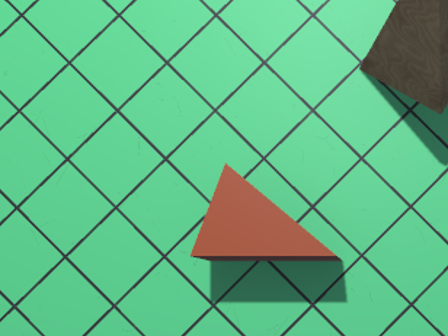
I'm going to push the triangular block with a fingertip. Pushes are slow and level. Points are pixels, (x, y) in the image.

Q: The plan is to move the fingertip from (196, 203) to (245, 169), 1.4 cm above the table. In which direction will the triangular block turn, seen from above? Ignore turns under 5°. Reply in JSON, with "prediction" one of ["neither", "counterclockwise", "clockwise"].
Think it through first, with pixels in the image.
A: In the image, it goes mostly right.
The center of mass is at (258, 229).
The push's line passes above the center of mass.
Pushing right, above the center of mass, turns it clockwise.
Answer: {"prediction": "clockwise"}
